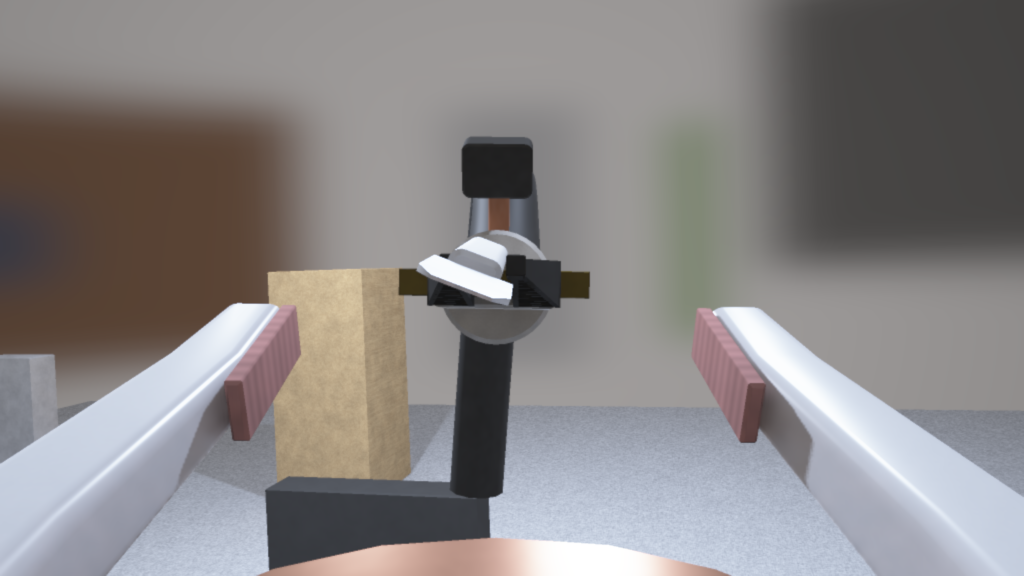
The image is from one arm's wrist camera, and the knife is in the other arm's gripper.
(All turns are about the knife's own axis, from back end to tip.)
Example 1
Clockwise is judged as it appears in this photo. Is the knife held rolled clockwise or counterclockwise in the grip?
Clockwise
